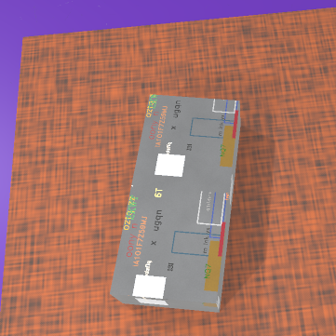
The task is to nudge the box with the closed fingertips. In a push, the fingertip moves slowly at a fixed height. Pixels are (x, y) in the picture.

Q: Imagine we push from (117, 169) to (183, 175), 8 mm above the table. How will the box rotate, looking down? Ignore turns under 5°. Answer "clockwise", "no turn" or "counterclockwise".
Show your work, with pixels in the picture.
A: In the picture, it goes mostly right.
The center of mass is at (183, 198). Projected to the push's height, it's at (185, 204).
The push's line passes above the center of mass.
Pushing right, above the center of mass, turns it clockwise.
Answer: clockwise
